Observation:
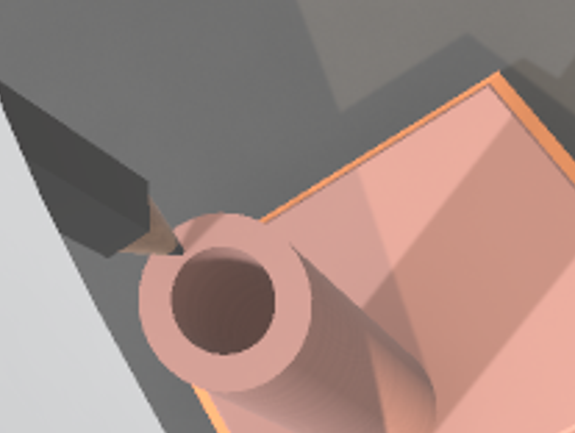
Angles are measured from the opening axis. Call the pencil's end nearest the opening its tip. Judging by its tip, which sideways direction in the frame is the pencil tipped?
Right

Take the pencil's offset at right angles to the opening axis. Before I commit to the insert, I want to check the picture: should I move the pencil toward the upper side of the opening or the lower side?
Move it toward the lower side in the picture.

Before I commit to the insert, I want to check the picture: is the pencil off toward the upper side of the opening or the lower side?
It's off toward the upper side in the picture.

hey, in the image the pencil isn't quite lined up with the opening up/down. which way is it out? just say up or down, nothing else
up

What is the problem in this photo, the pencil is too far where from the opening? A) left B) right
A
